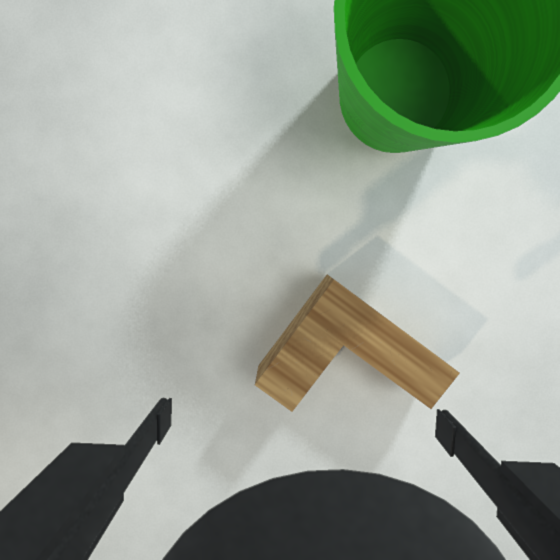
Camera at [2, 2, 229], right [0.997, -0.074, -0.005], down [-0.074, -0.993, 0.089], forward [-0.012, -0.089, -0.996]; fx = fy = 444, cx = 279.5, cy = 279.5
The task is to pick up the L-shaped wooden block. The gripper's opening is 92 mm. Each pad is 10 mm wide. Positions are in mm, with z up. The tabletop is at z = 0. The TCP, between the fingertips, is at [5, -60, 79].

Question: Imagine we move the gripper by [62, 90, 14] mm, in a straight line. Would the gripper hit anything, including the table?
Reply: No

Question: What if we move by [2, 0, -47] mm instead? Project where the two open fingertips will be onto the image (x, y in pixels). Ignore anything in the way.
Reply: [201, 371] and [404, 380]

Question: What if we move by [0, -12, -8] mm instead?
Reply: [180, 434] and [429, 445]

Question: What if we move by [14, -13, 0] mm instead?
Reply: [216, 444] and [478, 455]

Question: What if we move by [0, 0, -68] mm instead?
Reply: [205, 359] and [388, 367]

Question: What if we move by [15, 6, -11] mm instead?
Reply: [218, 381] and [466, 391]
